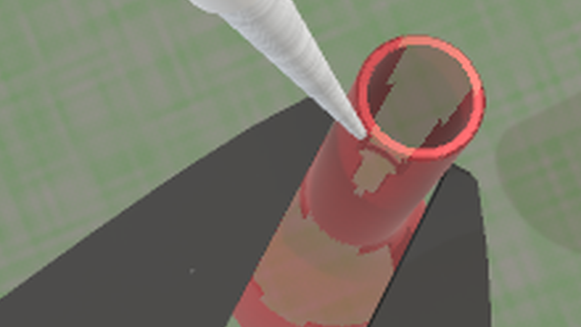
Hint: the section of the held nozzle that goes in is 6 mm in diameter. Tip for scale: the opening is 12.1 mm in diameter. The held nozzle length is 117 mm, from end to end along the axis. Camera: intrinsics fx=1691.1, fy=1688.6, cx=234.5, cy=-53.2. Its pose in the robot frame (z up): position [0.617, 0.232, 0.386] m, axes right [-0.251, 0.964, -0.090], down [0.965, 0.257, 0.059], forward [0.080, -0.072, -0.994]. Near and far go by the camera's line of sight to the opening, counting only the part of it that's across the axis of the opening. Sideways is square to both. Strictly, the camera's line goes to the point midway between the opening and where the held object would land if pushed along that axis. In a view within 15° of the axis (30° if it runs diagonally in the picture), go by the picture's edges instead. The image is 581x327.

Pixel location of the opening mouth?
(420, 96)
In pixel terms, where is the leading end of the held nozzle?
(360, 133)
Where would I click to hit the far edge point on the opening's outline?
(447, 52)
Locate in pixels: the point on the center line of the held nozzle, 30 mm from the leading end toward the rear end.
(292, 49)
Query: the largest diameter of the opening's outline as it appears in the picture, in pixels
109 px
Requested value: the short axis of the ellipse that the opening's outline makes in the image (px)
102 px
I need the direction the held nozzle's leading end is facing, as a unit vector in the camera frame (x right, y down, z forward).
[0.26, 0.34, 0.90]
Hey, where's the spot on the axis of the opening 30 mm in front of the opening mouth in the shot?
(474, 12)
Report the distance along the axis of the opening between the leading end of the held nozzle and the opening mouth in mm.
12.1 mm
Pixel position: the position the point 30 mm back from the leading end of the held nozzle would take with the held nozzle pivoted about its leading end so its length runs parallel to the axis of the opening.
(408, 48)
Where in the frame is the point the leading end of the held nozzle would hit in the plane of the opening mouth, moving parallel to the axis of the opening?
(345, 160)
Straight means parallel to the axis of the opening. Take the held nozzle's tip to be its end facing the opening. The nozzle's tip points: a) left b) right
b
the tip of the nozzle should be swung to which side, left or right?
left
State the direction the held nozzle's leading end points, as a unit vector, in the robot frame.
[0.34, 0.28, -0.90]
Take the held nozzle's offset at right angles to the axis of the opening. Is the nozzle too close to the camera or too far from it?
Too close
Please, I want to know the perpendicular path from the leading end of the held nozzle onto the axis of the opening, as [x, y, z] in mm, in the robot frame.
[-8.5, 6.3, -4.3]
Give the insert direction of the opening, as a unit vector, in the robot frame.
[0.43, -0.04, -0.90]
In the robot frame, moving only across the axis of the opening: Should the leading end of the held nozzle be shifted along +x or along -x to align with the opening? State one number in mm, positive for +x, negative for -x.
-8.5
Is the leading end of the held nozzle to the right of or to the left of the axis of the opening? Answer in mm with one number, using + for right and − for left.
-3.4
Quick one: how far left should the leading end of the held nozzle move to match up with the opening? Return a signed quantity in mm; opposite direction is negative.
-3.4
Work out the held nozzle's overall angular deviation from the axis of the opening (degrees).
19°
